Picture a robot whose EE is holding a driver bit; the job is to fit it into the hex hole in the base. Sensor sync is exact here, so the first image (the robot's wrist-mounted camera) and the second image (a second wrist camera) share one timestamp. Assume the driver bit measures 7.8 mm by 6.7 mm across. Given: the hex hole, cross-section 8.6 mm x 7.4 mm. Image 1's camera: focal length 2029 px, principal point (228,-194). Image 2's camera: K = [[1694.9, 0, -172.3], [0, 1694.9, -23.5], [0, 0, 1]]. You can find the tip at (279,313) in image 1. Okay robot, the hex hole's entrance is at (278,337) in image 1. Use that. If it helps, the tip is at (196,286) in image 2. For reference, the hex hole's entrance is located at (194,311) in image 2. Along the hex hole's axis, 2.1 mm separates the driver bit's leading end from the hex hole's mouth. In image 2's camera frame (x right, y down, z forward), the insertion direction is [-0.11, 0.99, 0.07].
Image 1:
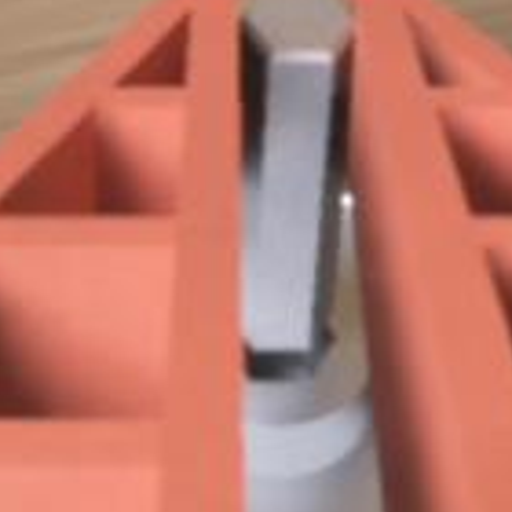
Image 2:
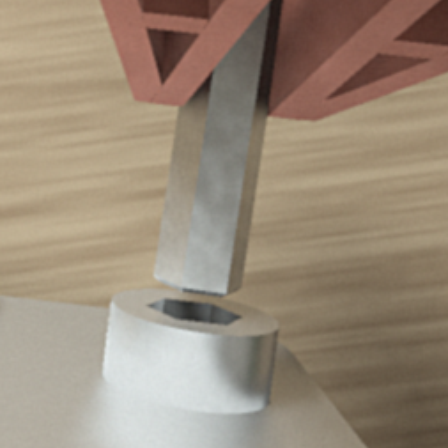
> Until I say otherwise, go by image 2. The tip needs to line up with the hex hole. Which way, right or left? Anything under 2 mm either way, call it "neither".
neither
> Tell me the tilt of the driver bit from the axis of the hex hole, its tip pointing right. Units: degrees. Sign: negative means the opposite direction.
-1.4
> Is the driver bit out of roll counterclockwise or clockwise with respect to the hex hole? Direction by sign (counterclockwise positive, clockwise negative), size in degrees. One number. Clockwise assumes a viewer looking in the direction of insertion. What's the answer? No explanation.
-0.6
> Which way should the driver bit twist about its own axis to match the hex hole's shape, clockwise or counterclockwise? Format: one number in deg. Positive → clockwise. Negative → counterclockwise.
-0.6
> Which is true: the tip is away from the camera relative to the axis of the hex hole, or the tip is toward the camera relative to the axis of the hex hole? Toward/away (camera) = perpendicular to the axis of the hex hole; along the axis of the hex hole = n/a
Away
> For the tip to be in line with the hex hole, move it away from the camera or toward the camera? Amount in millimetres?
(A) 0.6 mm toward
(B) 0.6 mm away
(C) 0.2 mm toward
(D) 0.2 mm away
A
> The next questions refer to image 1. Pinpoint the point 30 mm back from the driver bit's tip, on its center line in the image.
(299,32)
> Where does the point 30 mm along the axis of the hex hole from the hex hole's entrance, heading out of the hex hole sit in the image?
(286,63)
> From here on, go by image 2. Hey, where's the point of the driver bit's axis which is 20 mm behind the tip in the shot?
(230,64)
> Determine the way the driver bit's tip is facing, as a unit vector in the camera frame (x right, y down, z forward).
[-0.13, 0.99, 0.07]
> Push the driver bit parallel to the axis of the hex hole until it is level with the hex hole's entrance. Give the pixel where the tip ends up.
(193,309)
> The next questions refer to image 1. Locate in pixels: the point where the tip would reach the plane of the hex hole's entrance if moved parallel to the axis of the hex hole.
(278,330)
